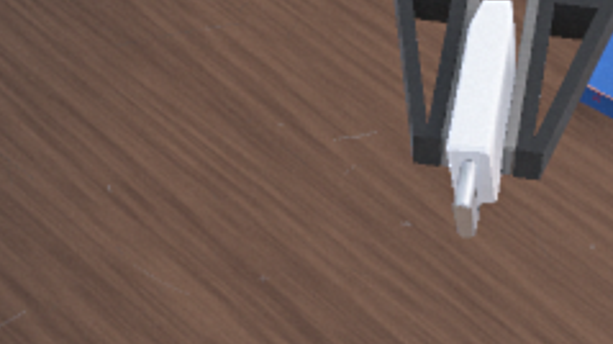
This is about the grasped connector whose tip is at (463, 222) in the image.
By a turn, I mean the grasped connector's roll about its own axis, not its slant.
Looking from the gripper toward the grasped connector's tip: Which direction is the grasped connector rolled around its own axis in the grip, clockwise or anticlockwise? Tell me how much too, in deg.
clockwise, 8°
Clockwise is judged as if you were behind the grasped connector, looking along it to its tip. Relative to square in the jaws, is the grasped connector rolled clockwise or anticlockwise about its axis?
clockwise
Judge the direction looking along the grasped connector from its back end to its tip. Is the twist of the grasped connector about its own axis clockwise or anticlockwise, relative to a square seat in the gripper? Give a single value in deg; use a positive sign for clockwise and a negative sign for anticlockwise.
8
